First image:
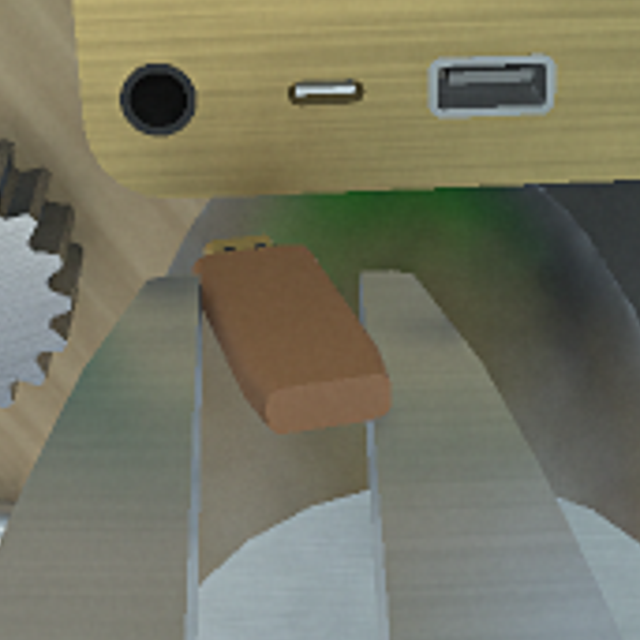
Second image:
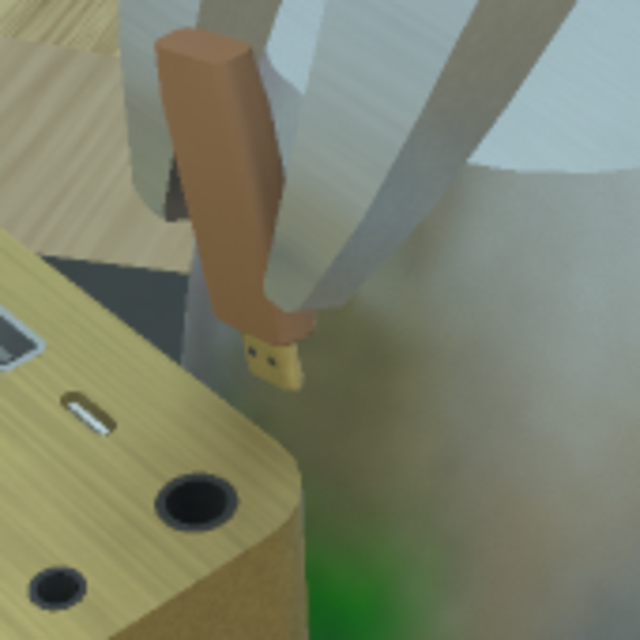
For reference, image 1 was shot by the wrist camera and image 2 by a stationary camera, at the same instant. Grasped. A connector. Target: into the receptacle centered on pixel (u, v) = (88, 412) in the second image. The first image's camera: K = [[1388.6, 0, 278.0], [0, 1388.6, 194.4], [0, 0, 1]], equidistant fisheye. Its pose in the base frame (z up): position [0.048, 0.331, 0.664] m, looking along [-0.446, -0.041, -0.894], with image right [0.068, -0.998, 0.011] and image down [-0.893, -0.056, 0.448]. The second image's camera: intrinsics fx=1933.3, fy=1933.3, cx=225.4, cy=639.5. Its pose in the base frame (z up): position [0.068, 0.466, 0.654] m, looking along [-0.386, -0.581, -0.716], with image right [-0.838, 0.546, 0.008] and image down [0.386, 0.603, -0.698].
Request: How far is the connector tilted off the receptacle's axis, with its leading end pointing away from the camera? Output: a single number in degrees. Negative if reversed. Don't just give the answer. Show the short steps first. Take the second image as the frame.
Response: Leading end at (277, 378)
30 mm back along its center line: (219, 123)
If it were straight, that would be at (265, 146)
The difference has a component of 34.9 px away from the camera
At about 5.87 px/mm, that's 34.9 / 5.87 = 5.9 mm
Its rear end leans asin(5.9 / 30) = 11° that way, so its leading end points towards the camera
=> -11
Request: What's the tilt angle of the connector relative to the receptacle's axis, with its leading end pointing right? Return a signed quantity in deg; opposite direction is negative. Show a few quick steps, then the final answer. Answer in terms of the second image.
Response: Leading end at (277, 378)
30 mm back along its center line: (219, 123)
If it were straight, that would be at (265, 146)
The difference has a component of 41.1 px left
At about 10.07 px/mm, that's 41.1 / 10.07 = 4.1 mm
Its rear end leans asin(4.1 / 30) = 8° that way, so its leading end points right
=> 8
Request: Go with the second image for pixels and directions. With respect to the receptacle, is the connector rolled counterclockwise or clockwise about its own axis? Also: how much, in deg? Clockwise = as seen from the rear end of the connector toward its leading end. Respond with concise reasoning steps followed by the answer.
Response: Across its leading end, its midline runs from (268, 383) to (285, 373)
Matched to the receptacle, that would run from (268, 383) to (285, 372)
So it's rolled about 1° clockwise
=> clockwise, 1°
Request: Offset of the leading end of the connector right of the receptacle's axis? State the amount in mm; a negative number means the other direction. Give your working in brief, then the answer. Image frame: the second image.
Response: Leading end at (277, 378), receptacle at (88, 412)
Gap along the axis ≈ 1.1 mm
Pushed straight in, it lands at (277, 385)
Its miss has a component of 190.9 px right
Scale that way ≈ 9.1 px/mm
Offset = 190.9 / 9.1 = 21.0 mm
=> 21.0
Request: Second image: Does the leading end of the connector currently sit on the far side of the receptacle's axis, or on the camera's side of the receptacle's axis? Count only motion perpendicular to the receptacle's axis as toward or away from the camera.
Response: far side
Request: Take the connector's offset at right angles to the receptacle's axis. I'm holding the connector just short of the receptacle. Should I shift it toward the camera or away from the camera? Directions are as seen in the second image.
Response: I should shift it toward the camera.
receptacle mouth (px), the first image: (325, 92)
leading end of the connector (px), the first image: (238, 246)
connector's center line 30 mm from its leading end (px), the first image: (306, 363)
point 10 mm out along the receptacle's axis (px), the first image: (329, 120)
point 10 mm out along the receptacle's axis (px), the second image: (77, 342)
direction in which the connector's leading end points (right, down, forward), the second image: [0.21, 0.77, 0.60]
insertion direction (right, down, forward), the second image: [0.06, 0.66, 0.75]
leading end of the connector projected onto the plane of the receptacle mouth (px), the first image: (238, 242)
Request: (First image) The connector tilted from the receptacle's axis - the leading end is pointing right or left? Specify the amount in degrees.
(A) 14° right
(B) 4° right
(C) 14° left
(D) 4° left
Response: C
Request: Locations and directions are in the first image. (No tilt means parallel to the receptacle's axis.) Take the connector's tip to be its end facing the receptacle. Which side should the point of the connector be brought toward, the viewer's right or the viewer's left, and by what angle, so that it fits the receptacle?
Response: The viewer's right, 14°
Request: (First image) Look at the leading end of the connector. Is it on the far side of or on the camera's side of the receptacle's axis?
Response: far side
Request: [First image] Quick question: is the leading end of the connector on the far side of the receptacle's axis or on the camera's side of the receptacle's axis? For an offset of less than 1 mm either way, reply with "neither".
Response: far side
